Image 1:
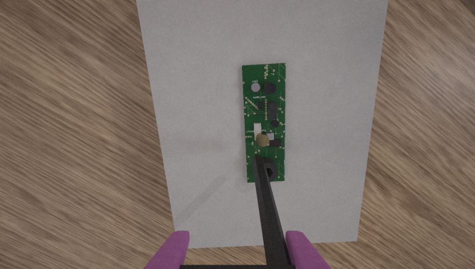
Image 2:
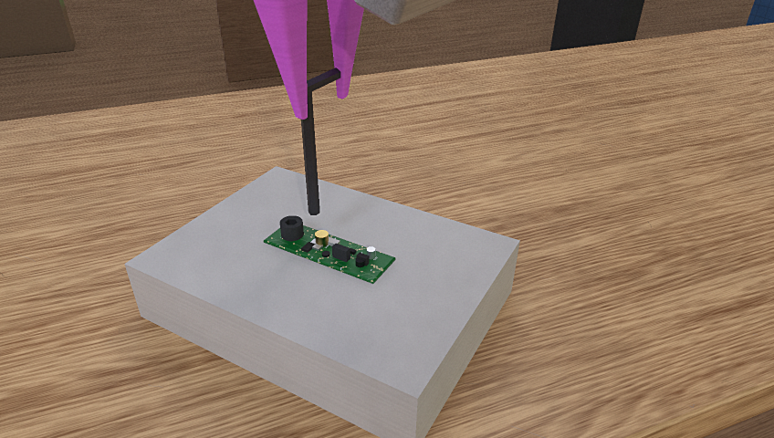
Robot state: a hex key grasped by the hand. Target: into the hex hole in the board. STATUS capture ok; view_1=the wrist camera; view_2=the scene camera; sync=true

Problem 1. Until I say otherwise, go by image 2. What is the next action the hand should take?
Turn the hex key 3° counterclockwise, as seen from its tail end. Shift the hex key 13.9 mm left and 3.6 mm to the far side. Then slide it straight in.
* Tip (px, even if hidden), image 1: [257, 159]
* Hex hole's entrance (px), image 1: [266, 173]
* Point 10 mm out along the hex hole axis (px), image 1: [269, 181]
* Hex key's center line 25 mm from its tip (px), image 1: [262, 180]
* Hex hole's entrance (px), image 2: [291, 221]
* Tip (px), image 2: [314, 213]
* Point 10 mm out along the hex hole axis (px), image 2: [289, 207]
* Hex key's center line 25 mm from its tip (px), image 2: [311, 175]
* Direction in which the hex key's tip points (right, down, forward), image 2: [0.00, 0.83, 0.56]
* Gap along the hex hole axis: 7.2 mm
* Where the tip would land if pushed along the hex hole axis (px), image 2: [315, 223]
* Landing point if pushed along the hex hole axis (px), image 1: [256, 154]
